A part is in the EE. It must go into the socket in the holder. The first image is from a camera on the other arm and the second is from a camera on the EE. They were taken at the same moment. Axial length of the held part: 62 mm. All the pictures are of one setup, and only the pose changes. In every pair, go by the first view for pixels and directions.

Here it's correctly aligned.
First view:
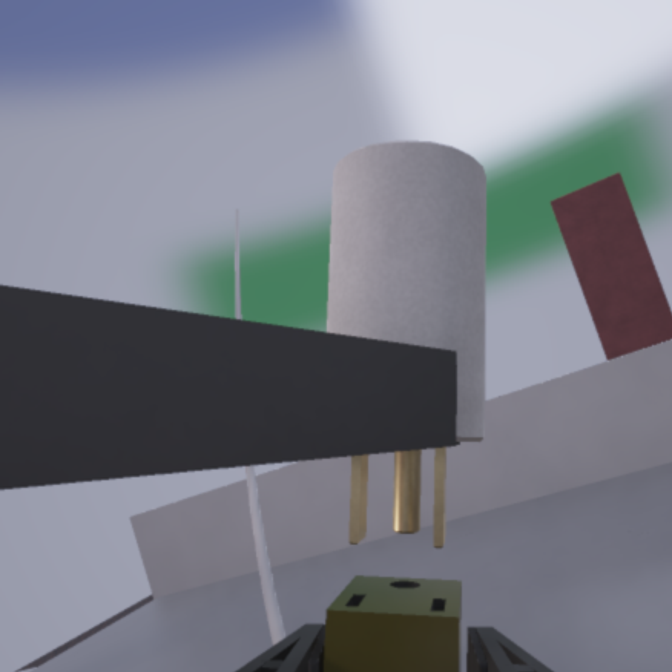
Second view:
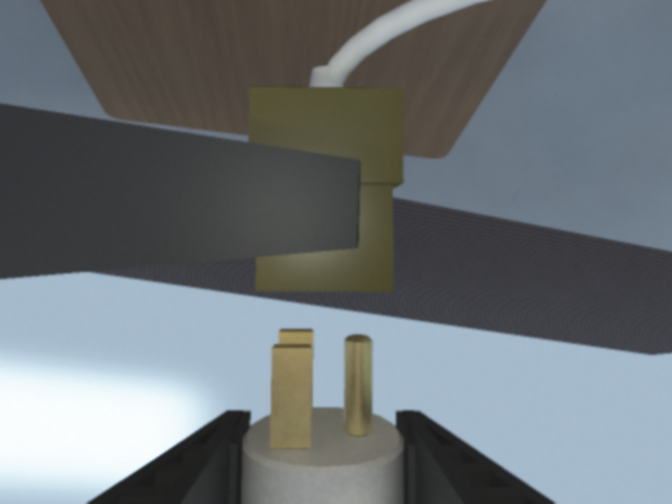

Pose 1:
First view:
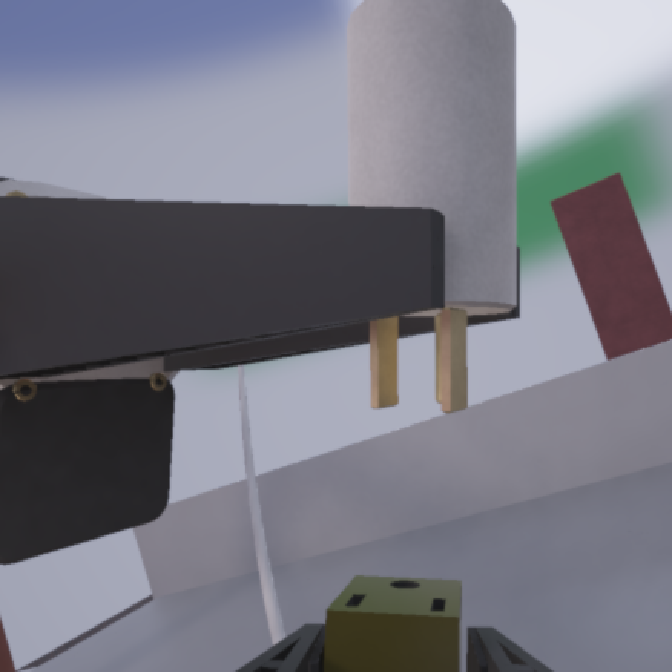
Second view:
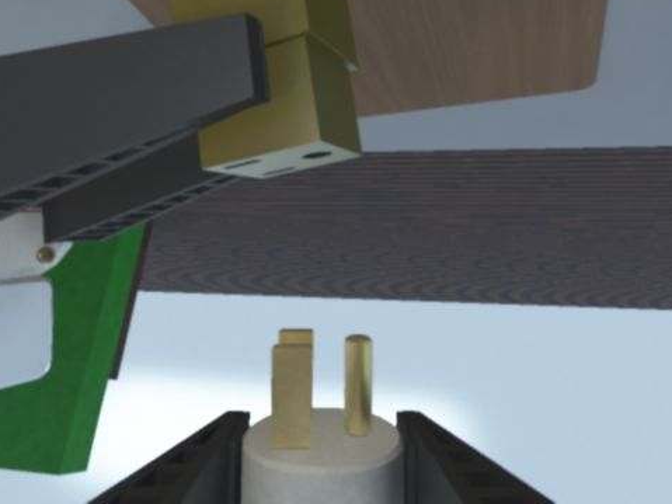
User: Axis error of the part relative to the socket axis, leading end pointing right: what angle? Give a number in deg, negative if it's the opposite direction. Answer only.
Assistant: 1.5
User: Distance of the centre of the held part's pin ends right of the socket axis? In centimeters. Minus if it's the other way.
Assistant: 0.47
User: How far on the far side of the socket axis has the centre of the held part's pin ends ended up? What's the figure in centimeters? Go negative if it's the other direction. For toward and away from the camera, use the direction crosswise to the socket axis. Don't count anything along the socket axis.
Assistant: -0.03
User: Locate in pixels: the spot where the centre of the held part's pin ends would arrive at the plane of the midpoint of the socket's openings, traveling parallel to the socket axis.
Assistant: (430, 594)

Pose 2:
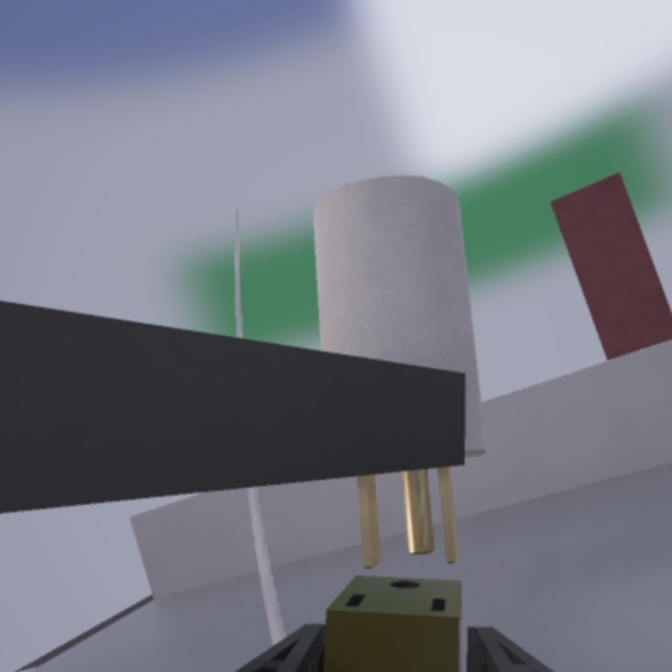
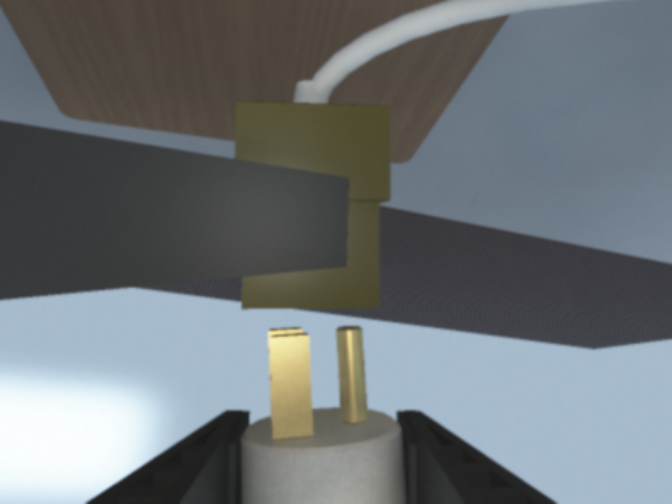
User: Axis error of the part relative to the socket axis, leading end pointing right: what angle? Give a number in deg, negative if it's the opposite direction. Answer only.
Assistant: 6.2
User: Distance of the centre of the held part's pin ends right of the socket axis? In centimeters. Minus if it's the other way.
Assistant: 0.25
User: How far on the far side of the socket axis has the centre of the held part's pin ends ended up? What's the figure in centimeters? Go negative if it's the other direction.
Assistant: 0.14
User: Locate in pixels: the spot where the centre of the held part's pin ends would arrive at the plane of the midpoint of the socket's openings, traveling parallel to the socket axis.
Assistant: (416, 591)
